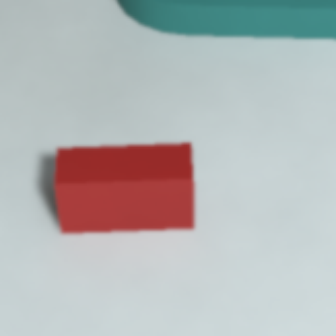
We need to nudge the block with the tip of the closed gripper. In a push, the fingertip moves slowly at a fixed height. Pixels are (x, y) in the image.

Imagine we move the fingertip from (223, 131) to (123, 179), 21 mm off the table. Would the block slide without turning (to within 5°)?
No.
